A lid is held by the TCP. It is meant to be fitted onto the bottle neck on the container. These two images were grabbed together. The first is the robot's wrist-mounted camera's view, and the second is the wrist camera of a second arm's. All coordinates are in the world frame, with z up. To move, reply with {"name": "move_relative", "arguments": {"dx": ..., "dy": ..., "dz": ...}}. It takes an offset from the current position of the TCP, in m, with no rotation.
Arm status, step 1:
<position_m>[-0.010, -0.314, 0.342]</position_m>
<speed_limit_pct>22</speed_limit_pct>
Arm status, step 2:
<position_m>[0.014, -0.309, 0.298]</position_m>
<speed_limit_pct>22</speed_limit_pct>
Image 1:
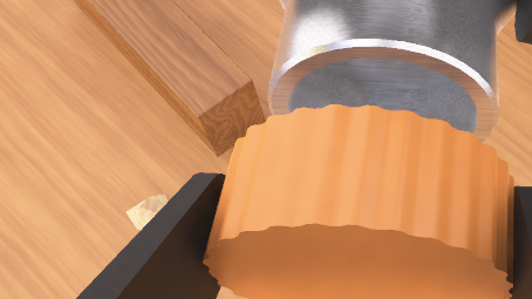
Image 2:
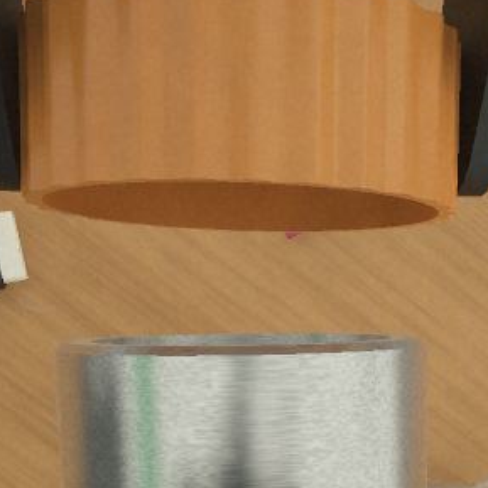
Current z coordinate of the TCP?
0.298

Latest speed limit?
22%
